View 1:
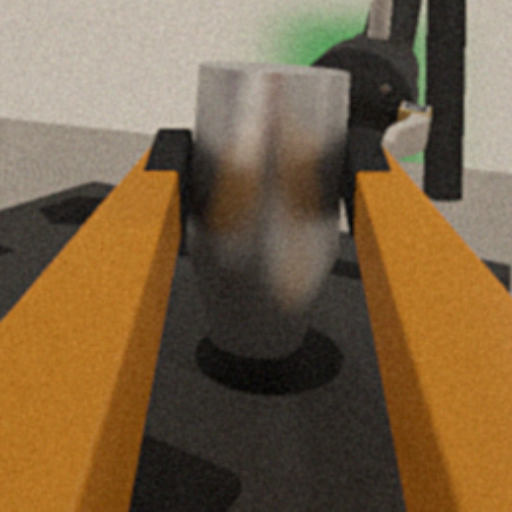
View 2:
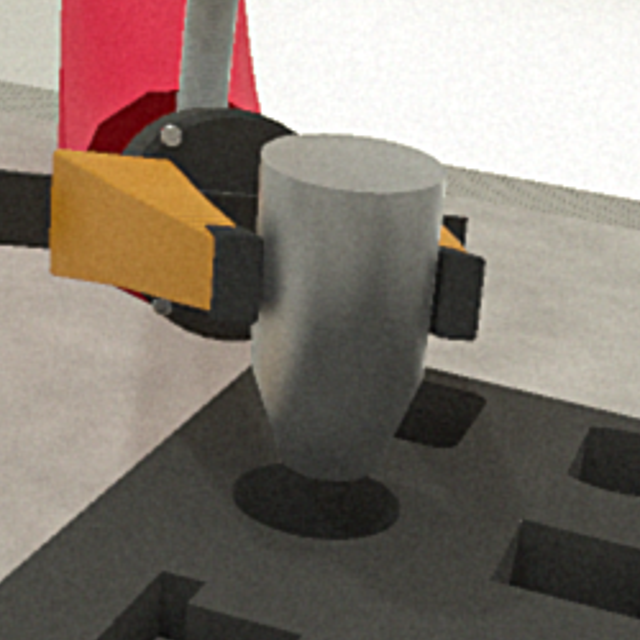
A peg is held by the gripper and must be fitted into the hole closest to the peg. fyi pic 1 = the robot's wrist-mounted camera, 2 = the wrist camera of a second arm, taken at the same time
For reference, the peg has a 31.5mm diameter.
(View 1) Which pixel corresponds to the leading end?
(255, 336)

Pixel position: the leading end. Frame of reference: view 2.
(330, 456)

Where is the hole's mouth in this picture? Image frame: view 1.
(268, 353)

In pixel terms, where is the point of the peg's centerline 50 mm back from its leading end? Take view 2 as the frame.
(352, 196)

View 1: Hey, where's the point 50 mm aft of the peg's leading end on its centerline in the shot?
(272, 96)

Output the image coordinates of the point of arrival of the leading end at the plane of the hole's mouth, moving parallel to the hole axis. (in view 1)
(255, 366)

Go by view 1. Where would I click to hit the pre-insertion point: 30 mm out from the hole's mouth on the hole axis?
(271, 216)

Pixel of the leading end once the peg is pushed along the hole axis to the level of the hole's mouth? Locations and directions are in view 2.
(326, 486)

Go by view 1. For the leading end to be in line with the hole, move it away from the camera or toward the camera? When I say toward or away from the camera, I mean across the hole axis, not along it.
away

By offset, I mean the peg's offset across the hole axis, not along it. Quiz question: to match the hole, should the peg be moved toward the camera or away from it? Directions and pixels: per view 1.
Away from it

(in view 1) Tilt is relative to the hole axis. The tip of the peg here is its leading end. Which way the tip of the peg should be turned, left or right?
It should be turned to the right.

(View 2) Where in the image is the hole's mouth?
(316, 499)

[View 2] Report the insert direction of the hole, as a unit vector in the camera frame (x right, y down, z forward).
[-0.15, 0.85, 0.51]

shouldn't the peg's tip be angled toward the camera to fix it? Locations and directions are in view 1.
no

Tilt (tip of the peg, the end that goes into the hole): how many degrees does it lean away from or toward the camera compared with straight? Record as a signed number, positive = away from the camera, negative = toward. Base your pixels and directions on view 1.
-3°

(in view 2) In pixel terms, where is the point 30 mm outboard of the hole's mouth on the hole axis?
(335, 348)

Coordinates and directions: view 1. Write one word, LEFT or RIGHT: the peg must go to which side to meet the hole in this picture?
RIGHT

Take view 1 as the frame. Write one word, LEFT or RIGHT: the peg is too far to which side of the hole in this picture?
LEFT

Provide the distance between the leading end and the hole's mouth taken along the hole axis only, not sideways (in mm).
6.3 mm

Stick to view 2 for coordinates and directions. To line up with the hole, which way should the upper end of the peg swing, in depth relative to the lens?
Away from the lens

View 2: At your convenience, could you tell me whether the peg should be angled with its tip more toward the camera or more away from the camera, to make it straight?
Toward
